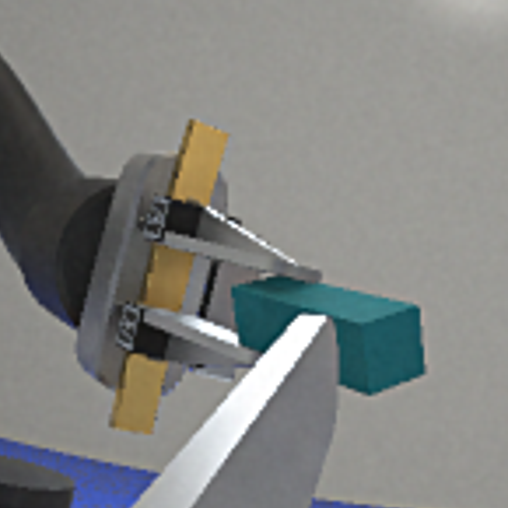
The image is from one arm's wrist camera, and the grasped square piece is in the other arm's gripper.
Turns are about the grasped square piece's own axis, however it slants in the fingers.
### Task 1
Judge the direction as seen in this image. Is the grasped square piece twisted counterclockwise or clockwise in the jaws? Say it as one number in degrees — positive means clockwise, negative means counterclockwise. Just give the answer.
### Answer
-25

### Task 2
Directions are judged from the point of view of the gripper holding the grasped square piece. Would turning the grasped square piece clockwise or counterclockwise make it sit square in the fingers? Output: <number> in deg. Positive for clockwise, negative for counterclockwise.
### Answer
-25

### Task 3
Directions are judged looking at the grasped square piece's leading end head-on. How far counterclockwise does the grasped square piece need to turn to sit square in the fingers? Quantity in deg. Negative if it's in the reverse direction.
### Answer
-25
